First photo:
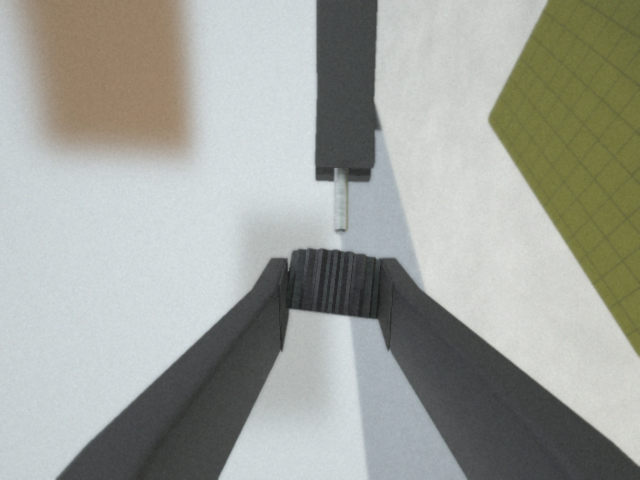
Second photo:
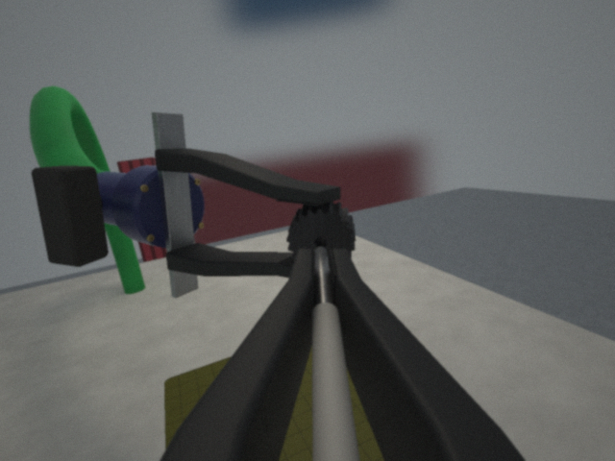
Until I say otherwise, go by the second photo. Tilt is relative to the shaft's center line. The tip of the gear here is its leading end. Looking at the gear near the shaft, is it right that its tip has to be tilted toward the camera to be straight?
Yes

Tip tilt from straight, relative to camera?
5° away from the camera.

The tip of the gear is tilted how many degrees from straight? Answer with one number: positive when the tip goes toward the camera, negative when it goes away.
-5°

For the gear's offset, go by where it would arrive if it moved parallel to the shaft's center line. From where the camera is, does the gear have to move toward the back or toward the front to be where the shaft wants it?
back

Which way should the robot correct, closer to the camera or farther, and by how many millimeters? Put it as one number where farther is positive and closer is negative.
+1.4 mm

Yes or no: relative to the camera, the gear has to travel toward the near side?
No

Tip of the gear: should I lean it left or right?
Right.

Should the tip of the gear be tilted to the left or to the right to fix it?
The tip should be tilted to the right.

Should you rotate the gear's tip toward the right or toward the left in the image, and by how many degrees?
Toward the right, 5°
